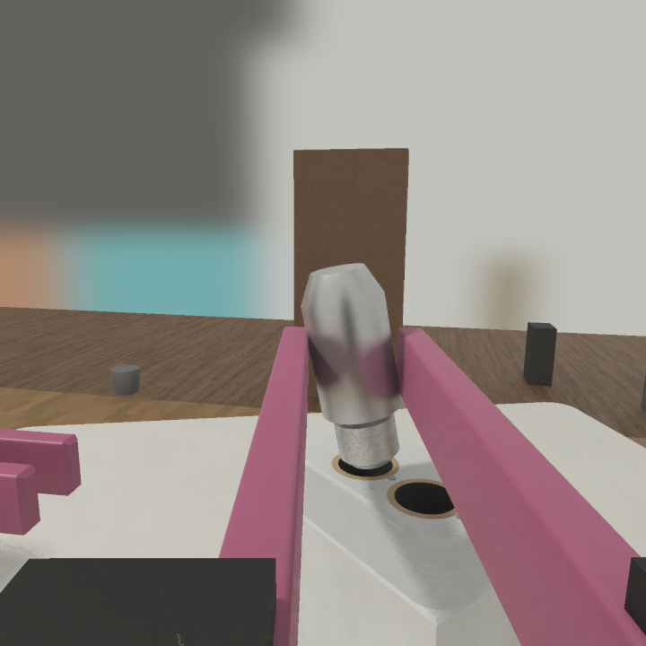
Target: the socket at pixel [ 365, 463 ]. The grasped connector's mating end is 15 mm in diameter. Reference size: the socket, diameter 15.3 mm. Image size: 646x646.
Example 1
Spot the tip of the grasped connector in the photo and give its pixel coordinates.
[370, 458]
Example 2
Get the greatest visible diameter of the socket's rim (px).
55 px
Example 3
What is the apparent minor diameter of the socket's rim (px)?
25 px
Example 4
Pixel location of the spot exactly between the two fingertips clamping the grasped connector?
[352, 356]
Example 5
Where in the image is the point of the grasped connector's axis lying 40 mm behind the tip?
[343, 303]
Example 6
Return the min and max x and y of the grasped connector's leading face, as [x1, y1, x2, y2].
[350, 448, 391, 469]
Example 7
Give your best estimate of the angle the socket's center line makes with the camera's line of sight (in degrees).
63.7°
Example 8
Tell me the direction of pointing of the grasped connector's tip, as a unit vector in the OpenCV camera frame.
[0.18, 0.96, 0.22]
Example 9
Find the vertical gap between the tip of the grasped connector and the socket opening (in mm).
8.5 mm
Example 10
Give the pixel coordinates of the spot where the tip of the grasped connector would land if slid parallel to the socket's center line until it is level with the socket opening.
[370, 489]
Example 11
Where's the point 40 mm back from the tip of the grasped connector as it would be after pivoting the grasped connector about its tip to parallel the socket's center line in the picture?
[375, 300]
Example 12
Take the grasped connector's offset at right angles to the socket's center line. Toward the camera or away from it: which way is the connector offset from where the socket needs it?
Toward
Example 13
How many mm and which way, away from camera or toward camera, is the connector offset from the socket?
13.9 mm toward the camera.
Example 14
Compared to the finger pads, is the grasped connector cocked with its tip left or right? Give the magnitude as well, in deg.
right, 11.0°
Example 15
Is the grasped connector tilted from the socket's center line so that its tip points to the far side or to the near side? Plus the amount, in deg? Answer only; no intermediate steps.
far side, 2.8°
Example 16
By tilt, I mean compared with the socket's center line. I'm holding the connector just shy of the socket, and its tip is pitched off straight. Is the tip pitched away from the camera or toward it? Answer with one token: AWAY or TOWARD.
AWAY
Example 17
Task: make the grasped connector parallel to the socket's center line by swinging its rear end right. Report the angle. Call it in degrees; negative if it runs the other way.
+10.7
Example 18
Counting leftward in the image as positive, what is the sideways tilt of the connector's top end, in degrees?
10.7°
